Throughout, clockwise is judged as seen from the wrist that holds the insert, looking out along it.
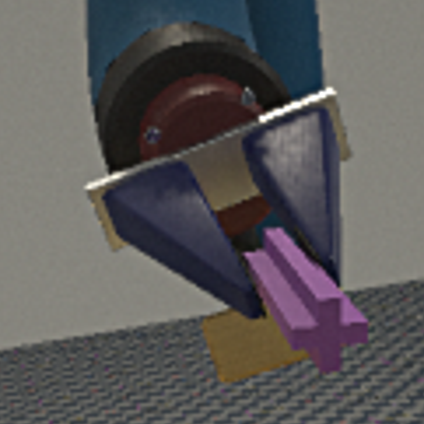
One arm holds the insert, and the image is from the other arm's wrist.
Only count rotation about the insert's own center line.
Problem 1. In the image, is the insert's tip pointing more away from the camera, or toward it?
toward
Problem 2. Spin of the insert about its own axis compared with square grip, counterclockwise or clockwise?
counterclockwise
